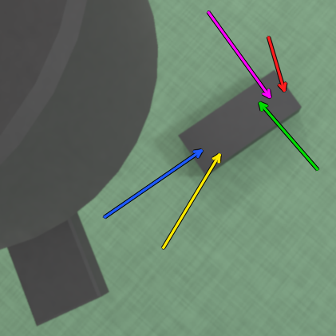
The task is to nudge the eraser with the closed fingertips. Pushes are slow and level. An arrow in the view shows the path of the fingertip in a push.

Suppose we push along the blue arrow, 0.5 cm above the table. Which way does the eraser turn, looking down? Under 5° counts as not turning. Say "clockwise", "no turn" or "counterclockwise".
no turn
